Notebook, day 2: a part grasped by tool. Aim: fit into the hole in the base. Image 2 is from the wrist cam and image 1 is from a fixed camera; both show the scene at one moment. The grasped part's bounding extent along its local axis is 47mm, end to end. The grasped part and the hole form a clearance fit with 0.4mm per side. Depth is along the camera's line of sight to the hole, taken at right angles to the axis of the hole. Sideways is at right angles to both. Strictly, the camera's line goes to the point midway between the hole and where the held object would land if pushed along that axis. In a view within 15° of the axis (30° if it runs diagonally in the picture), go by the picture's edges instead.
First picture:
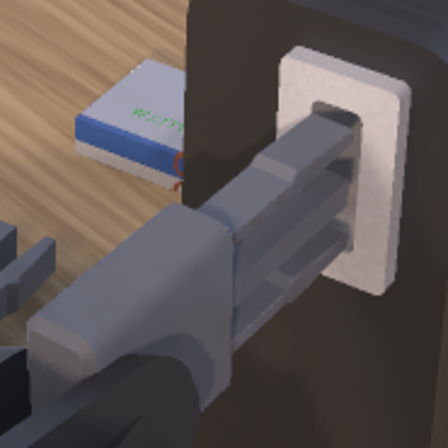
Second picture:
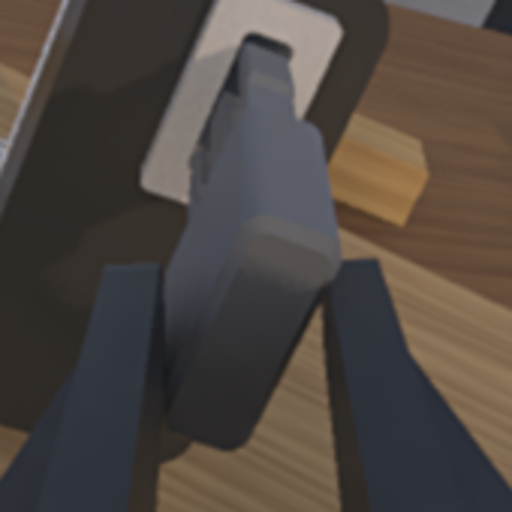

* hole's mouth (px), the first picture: (332, 178)
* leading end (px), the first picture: (329, 181)
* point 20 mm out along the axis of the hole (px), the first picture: (239, 271)
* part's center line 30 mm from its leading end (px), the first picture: (165, 325)
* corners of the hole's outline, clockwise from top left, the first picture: (312, 97), (363, 115), (352, 256), (303, 237)
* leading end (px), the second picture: (239, 111)
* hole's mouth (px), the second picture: (240, 108)
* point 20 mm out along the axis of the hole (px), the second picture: (258, 186)
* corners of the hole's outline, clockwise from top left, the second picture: (246, 28), (297, 47), (233, 185), (184, 168)
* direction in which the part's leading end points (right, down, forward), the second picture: [-0.01, -0.36, 0.93]
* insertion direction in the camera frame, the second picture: [-0.09, -0.35, 0.93]
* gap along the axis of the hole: 1 mm
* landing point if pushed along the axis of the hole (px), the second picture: (239, 109)
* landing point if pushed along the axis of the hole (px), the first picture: (332, 178)

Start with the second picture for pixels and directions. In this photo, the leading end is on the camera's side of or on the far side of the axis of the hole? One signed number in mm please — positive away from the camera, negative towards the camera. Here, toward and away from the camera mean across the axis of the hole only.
0

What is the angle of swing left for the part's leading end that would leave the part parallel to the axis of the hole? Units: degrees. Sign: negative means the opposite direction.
+5

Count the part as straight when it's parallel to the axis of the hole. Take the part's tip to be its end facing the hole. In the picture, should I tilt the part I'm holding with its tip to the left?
Yes

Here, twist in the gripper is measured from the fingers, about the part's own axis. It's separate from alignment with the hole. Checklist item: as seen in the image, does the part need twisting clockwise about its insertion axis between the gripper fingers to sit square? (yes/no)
No
